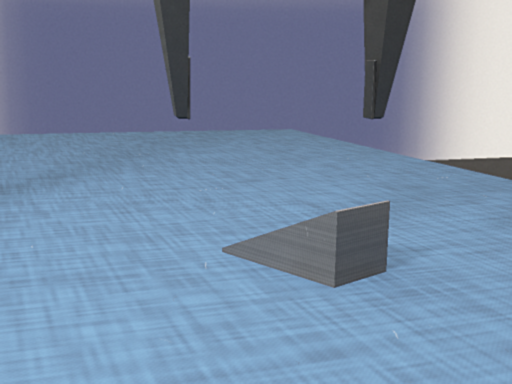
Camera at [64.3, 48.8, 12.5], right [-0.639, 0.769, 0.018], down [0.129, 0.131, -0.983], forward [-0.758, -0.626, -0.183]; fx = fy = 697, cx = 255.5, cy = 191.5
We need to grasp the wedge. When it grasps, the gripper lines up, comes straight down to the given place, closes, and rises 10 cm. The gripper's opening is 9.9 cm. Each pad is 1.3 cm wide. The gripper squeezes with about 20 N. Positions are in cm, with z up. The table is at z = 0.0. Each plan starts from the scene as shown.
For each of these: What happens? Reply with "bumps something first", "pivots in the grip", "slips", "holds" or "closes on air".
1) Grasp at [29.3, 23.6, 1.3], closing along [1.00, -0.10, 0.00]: holds
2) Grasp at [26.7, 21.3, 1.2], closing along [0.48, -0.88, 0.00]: slips
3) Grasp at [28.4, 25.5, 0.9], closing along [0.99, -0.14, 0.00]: holds
